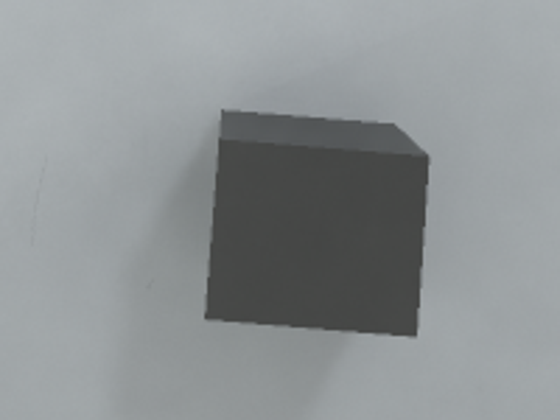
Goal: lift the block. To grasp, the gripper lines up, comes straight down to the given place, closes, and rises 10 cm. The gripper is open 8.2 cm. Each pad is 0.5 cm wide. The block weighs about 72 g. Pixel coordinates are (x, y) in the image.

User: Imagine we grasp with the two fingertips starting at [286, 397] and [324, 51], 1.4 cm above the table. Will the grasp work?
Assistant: Yes
